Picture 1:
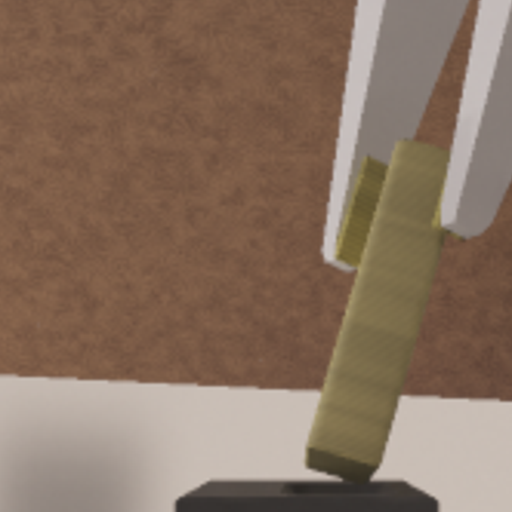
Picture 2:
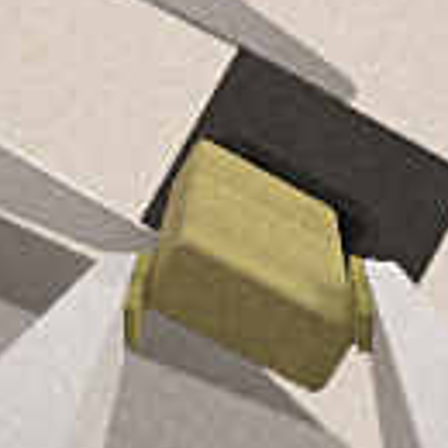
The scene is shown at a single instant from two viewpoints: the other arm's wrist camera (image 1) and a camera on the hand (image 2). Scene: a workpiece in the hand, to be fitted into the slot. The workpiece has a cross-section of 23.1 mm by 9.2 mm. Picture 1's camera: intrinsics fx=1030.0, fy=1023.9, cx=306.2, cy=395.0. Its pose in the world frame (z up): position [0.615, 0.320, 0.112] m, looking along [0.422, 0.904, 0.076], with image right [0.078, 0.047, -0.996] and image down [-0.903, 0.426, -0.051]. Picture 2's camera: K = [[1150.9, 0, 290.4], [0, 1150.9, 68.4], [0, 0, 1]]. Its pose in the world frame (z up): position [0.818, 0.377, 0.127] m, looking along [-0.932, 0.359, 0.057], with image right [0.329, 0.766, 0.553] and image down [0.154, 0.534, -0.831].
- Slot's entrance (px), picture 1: (337, 488)
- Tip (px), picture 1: (338, 467)
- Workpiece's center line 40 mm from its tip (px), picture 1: (420, 187)
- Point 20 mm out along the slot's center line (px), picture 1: (337, 338)
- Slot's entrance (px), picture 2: (281, 215)
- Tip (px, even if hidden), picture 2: (254, 199)
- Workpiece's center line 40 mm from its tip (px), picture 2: (250, 314)
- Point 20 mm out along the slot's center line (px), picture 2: (283, 216)
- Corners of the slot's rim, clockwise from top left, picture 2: (226, 142), (371, 224), (336, 288), (190, 206)
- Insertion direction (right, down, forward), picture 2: [-0.03, 0.12, 0.99]
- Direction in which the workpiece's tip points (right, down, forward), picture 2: [-0.02, -0.21, 0.98]
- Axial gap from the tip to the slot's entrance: 2.9 mm
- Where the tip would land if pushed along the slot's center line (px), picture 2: (254, 199)
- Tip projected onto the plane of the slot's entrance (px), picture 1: (338, 490)
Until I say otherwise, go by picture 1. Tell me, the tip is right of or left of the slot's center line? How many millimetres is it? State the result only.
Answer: Right, 0.1 mm
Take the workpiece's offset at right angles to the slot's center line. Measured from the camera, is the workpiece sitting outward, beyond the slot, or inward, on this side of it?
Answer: Inward
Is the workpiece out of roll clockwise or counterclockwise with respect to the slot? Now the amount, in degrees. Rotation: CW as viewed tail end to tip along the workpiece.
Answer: 0 deg
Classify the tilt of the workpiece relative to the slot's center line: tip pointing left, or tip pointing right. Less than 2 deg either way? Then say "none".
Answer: Left
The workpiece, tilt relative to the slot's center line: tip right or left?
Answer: Left
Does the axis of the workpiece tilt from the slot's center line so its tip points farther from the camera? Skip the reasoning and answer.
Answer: No
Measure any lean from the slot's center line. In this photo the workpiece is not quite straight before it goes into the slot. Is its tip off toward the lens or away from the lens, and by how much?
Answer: Toward the lens, 10°
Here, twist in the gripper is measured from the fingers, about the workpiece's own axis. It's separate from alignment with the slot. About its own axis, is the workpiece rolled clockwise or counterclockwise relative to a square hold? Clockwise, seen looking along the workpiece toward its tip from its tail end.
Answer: Clockwise
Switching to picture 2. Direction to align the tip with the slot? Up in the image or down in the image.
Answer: Down
